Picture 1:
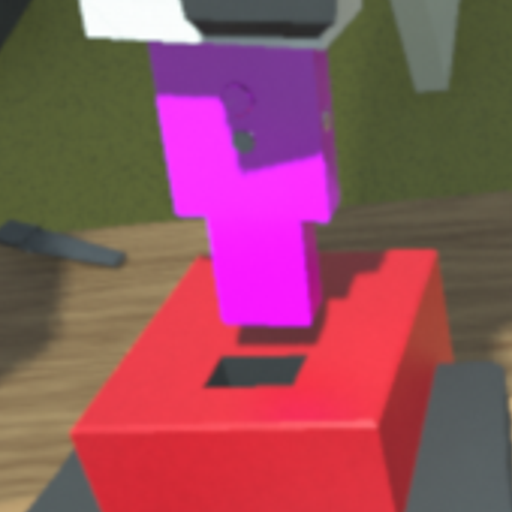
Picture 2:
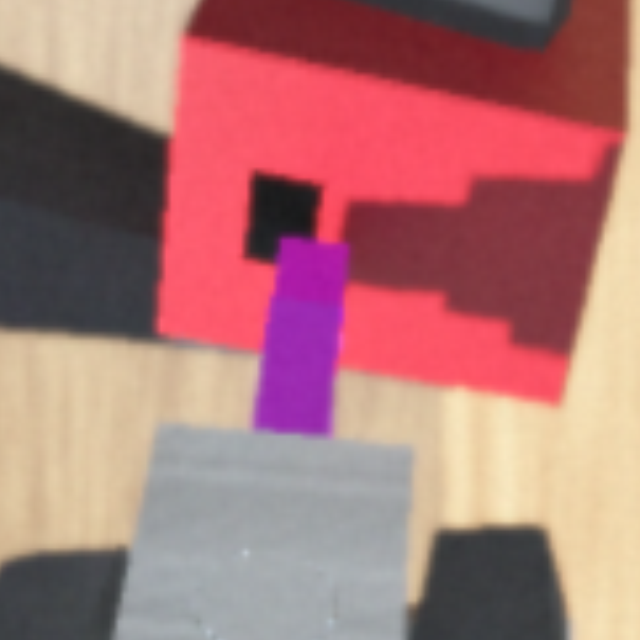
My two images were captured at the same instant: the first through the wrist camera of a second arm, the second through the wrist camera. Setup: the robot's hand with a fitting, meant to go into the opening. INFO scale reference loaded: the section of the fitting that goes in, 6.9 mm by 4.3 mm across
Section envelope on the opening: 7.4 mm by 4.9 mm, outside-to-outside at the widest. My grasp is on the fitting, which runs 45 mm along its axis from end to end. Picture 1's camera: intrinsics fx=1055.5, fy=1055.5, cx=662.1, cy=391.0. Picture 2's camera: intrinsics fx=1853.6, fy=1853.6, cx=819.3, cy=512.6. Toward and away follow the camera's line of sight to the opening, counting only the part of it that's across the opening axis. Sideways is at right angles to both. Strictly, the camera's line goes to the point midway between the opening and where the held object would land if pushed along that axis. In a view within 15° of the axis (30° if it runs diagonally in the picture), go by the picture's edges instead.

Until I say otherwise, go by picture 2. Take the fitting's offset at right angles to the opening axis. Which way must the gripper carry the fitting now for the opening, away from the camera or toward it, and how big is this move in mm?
Toward the camera, 1.1 mm.
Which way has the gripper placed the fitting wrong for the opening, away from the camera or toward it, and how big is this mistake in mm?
Away from the camera, 1.1 mm.
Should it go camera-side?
Yes.
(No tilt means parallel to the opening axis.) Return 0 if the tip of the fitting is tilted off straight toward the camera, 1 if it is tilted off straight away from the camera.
0
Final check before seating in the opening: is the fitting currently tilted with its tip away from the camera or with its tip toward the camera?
It is tilted with its tip 4° toward the camera.
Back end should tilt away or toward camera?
toward
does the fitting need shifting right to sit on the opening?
no
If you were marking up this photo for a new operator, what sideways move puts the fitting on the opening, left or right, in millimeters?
Left, 2.9 mm
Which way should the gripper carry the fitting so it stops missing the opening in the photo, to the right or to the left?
It should carry it to the left.
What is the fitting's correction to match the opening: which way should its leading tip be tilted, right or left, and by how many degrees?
Right, 5 degrees
